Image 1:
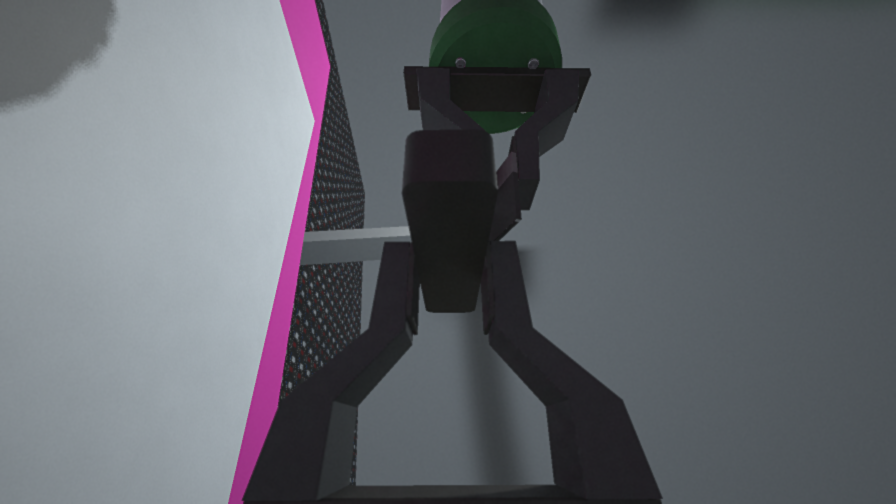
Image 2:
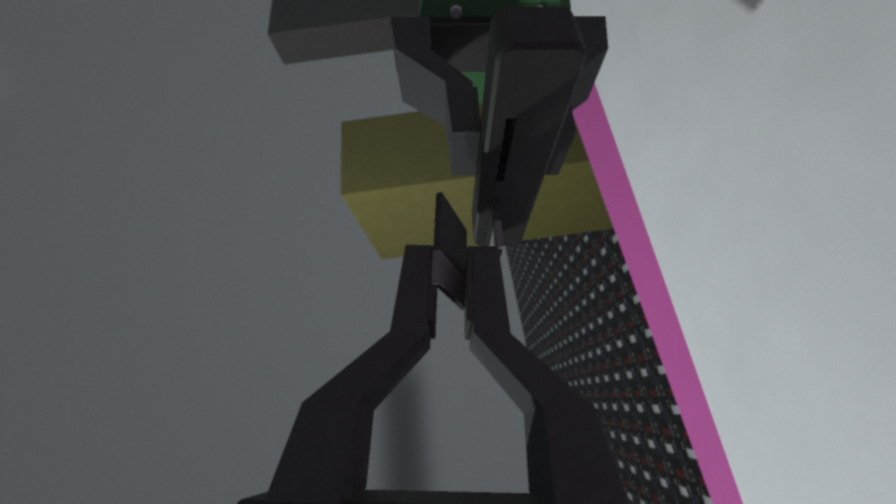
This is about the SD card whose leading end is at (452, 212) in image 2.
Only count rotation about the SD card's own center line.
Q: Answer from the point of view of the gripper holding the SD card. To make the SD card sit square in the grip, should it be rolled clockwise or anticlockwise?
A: clockwise
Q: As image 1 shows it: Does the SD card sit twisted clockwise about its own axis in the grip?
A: yes
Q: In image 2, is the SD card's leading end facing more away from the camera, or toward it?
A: away
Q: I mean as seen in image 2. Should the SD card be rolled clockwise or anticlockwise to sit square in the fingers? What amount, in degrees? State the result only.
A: clockwise, 22.2 deg
